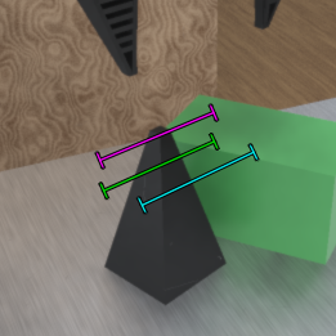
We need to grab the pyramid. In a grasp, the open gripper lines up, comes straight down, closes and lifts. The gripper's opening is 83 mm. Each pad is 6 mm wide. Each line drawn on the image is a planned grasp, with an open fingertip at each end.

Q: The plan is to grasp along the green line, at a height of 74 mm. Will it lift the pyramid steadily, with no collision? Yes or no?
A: Yes
